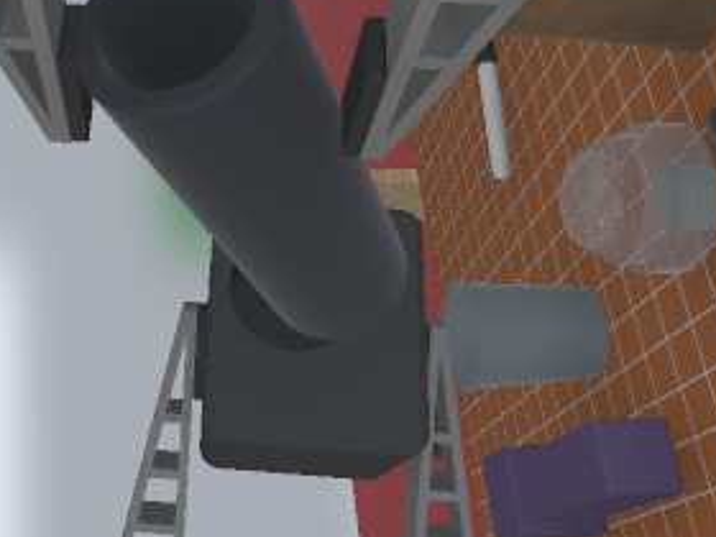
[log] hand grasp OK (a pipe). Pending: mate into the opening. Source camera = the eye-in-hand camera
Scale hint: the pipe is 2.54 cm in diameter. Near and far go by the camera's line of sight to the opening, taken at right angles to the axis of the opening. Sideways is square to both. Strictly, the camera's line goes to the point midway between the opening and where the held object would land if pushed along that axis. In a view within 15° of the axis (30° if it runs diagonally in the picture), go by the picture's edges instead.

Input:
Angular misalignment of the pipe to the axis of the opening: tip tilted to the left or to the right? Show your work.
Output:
Tip at [334, 271]
50 mm back along its center line: [252, 141]
If it were straight, that would be at [392, 151]
The difference has a component of 133.0 px to the left
At about 7.55 px/mm, that's 133.0 / 7.55 = 17.6 mm
Its rear end leans asin(17.6 / 50) = 21° that way, so its tip points to the right
=> Right
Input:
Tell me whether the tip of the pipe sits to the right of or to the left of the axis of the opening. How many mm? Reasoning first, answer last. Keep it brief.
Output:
Tip at [334, 271], opening at [294, 287]
Gap along the axis ≈ 16.3 mm
Pushed straight in, it lands at [322, 298]
Its miss has a component of 29.7 px to the right
Scale that way ≈ 5.21 px/mm
Offset = 29.7 / 5.21 = 5.7 mm
=> 5.7 mm right
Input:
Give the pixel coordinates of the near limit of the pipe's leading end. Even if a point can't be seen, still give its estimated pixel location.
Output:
[310, 336]
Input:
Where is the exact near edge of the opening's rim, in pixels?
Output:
[269, 345]
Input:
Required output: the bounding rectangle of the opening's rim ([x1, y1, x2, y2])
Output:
[229, 226, 360, 351]
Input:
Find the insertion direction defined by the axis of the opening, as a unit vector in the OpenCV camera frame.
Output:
[0.05, 0.39, 0.92]
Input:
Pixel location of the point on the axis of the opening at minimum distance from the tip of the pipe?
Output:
[304, 260]
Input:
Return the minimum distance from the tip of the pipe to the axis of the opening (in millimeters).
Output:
5.7
